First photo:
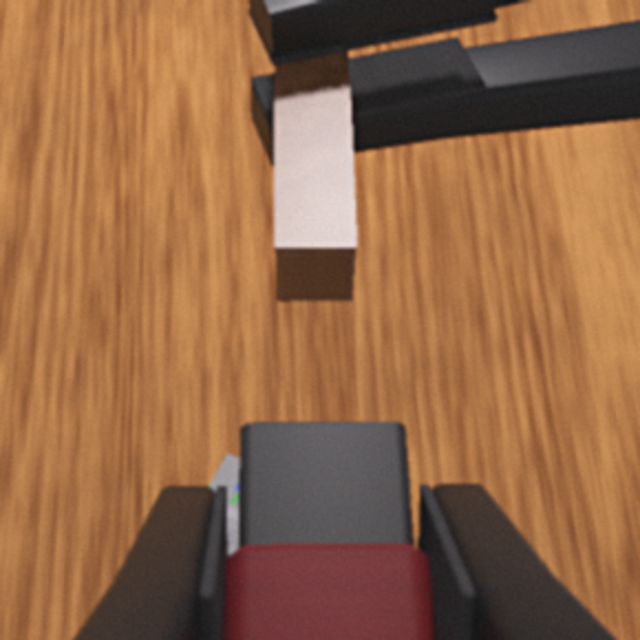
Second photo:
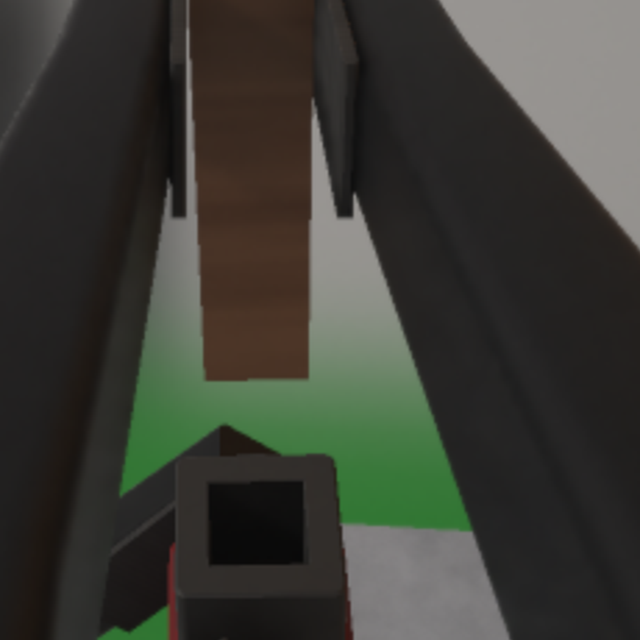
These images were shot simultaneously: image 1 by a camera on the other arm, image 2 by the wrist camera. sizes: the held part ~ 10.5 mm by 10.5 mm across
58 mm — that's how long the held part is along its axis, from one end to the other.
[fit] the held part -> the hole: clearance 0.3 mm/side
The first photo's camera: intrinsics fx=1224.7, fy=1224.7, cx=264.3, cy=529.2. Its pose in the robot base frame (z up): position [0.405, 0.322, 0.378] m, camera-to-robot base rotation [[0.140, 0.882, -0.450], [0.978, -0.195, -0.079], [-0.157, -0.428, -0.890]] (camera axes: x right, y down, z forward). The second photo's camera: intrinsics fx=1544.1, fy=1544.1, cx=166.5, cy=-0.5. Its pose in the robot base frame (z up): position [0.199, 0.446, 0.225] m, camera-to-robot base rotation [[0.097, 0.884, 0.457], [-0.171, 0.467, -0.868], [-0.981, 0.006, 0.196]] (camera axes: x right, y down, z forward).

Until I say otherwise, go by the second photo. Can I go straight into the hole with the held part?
Yes. It's lined up and straight, so guide it straight in.
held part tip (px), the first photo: (315, 279)
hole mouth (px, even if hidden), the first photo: (320, 465)
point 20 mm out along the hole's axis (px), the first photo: (316, 334)
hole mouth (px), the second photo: (257, 521)
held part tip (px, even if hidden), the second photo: (254, 345)
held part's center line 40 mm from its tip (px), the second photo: (249, 37)
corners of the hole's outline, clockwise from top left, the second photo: (208, 481), (303, 479), (309, 562), (209, 564)
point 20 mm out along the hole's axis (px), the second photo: (255, 405)
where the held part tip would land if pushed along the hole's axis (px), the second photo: (257, 520)
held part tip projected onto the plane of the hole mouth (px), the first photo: (320, 465)
